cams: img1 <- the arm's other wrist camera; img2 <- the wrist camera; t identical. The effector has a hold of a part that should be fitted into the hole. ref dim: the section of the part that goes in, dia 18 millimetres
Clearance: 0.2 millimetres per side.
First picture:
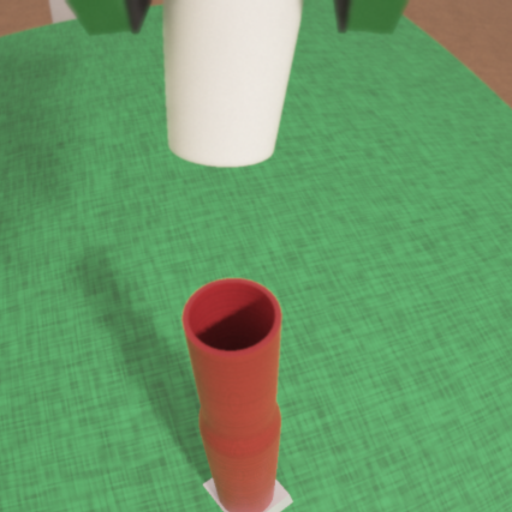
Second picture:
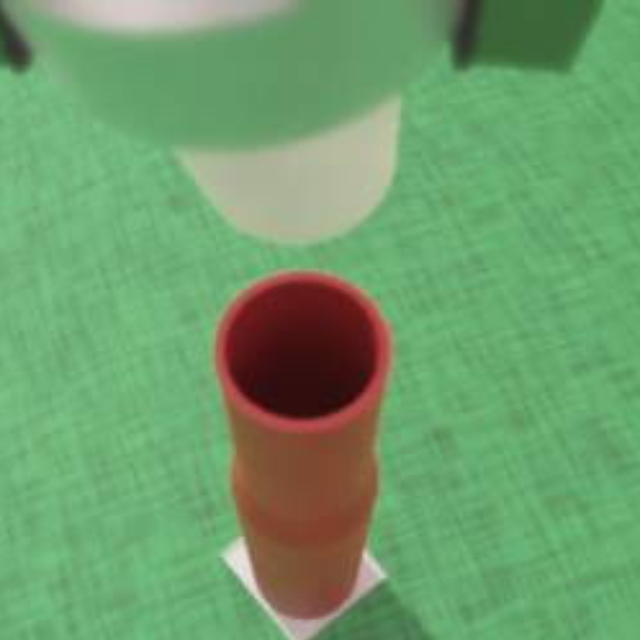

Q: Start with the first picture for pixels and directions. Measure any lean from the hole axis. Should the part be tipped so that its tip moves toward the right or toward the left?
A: Its tip should move toward the right.
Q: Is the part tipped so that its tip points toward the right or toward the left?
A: Its tip points toward the left.
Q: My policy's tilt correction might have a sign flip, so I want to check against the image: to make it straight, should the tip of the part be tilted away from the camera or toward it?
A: The tip should be tilted away from the camera.
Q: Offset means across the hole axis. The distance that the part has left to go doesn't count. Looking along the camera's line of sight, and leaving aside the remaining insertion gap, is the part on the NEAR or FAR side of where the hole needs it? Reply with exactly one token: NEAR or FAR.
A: FAR
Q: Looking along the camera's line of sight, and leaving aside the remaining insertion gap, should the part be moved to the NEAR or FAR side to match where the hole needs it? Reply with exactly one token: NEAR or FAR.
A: NEAR
